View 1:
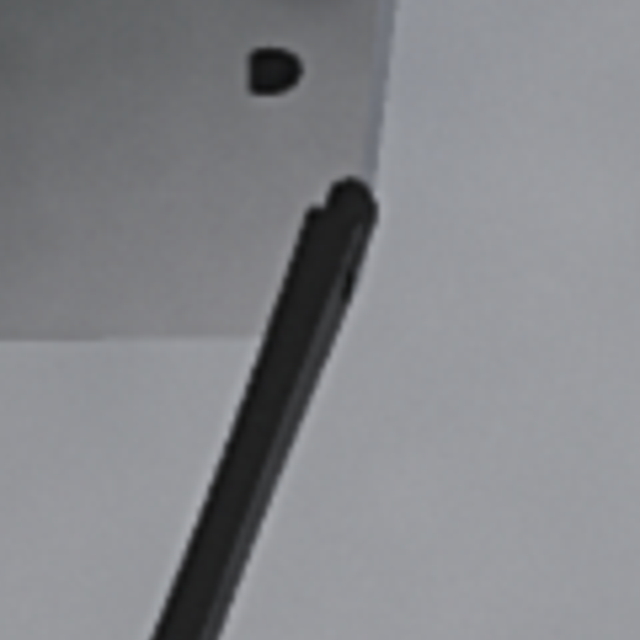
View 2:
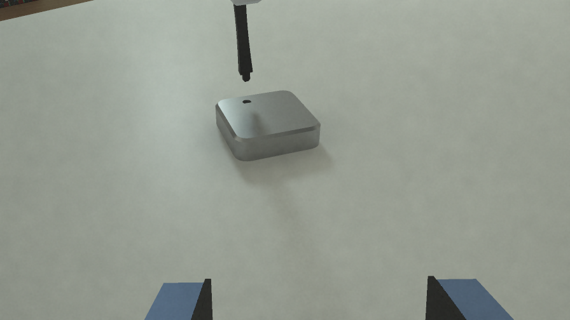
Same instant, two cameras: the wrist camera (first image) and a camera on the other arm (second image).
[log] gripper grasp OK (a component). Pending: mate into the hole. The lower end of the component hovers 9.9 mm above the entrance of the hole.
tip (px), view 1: (353, 193)
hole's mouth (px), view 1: (268, 72)
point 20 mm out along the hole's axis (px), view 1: (292, 294)
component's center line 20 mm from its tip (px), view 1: (279, 388)
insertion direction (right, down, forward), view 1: [-0.02, -0.72, 0.69]
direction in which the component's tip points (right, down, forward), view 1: [0.29, -0.58, 0.76]
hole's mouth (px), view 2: (246, 101)
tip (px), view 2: (246, 80)
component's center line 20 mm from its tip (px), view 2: (243, 51)
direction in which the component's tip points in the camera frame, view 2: [0.00, 0.58, 0.82]
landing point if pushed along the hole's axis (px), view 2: (246, 97)
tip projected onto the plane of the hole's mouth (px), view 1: (338, 88)

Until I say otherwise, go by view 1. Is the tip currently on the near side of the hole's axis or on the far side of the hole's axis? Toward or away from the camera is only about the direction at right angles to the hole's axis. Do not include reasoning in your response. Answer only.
far side

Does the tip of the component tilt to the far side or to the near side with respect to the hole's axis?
far side

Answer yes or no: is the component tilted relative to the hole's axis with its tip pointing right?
yes

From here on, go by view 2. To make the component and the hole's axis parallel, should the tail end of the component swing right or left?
right

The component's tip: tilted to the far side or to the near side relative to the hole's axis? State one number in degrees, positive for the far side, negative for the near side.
20
